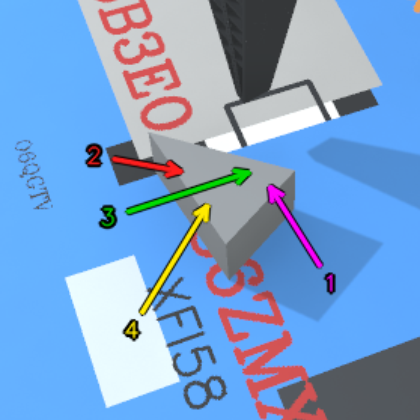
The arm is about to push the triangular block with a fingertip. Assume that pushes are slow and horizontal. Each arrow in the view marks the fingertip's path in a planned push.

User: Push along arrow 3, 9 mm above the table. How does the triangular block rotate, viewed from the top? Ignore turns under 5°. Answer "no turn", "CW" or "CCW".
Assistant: CW
